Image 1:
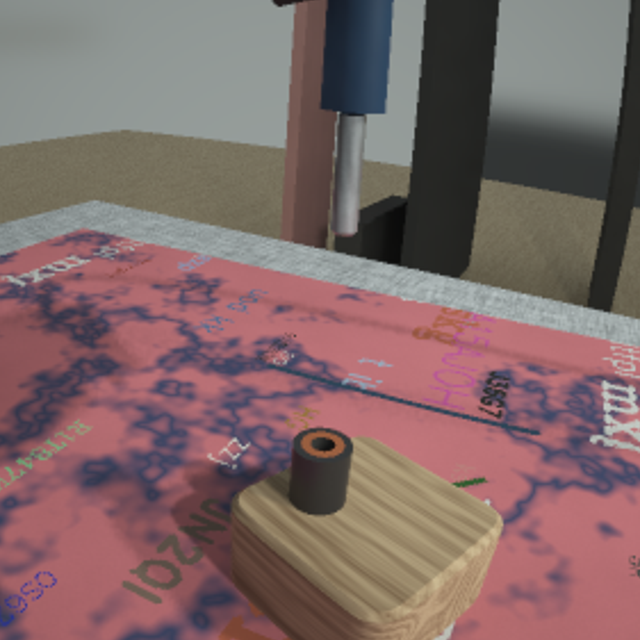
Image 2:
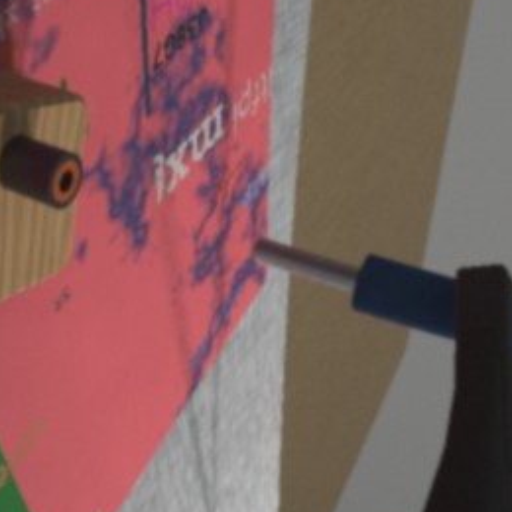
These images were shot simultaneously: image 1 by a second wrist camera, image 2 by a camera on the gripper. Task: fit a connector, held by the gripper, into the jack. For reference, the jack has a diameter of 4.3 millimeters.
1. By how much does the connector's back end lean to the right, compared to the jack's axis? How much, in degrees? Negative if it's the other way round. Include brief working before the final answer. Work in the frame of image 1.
Leading end at (343, 233)
30 mm back along its center line: (358, 26)
If it were straight, that would be at (360, 26)
The difference has a component of 1.5 px to the left
At about 7.23 px/mm, that's 1.5 / 7.23 = 0.2 mm
Its back end leans asin(0.2 / 30) = 0° that way
Final answer: 0
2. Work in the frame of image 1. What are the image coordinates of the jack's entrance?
(322, 444)
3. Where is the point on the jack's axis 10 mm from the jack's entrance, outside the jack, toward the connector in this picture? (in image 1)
(328, 395)
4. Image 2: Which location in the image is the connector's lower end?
(255, 248)
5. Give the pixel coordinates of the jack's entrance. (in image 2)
(66, 181)
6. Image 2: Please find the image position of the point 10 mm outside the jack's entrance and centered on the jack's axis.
(112, 198)
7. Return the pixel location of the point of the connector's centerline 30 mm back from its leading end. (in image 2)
(436, 304)
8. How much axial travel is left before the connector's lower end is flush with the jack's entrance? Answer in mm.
37.4 mm
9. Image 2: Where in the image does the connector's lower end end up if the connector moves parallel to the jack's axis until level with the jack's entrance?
(66, 181)
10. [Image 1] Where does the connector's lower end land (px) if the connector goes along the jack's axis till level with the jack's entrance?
(323, 444)
